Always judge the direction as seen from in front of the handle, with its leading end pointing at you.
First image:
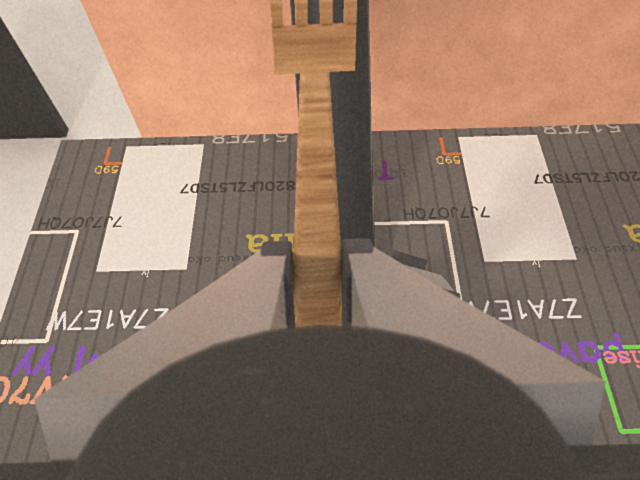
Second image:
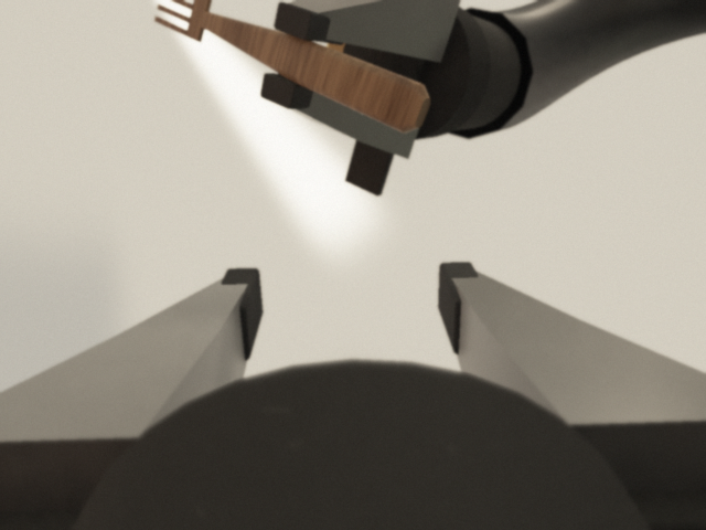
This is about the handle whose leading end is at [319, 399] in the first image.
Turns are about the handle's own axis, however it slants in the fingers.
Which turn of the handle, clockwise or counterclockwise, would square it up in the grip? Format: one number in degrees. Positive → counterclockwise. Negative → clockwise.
6
